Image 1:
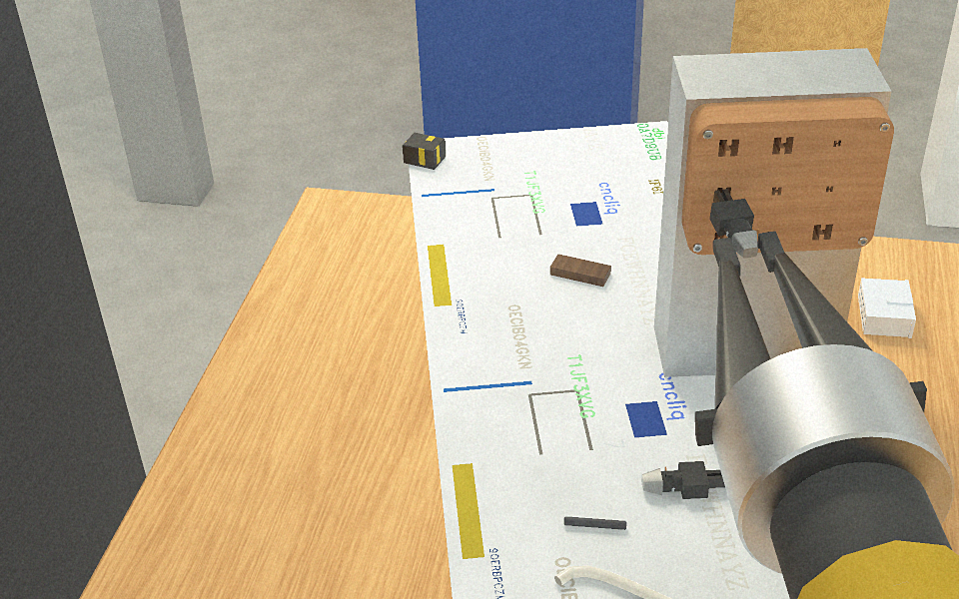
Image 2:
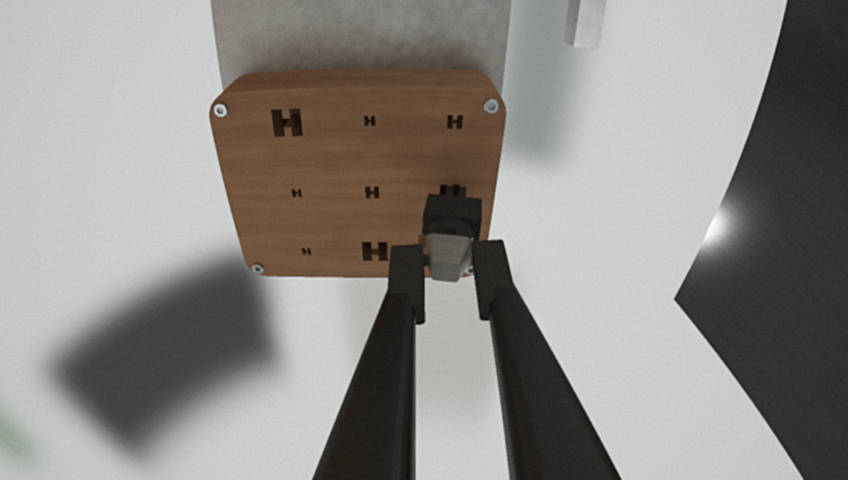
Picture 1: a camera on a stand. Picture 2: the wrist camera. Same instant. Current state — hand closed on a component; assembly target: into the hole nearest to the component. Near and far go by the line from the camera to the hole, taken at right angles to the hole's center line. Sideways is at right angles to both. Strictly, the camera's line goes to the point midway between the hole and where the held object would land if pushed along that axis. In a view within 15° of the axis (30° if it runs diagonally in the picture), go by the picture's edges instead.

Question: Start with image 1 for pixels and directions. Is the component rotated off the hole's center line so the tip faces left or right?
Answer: Left
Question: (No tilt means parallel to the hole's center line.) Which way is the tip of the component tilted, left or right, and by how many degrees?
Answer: Left, 7 degrees
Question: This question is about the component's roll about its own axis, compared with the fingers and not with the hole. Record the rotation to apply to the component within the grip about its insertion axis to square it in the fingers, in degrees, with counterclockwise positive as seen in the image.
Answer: +6°
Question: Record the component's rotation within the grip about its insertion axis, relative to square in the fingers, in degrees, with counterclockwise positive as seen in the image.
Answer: -6°
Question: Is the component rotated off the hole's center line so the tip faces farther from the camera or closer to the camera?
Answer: Closer
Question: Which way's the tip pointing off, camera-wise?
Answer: Toward the camera.
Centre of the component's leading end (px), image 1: (719, 194)
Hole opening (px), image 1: (723, 193)
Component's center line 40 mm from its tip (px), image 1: (746, 244)
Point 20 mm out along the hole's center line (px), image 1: (730, 215)
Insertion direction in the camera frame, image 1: [-0.02, -0.62, 0.78]
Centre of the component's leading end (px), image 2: (456, 194)
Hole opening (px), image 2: (449, 192)
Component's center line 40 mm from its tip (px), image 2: (447, 258)
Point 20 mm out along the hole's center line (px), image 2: (454, 226)
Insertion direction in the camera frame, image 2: [-0.04, -0.62, 0.79]
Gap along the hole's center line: 1 mm
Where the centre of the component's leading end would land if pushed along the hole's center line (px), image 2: (455, 193)
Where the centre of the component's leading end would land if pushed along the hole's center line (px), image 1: (719, 193)
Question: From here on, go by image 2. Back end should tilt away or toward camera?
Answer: away
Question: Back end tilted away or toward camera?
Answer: toward
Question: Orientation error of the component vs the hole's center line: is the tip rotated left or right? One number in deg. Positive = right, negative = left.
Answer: 8
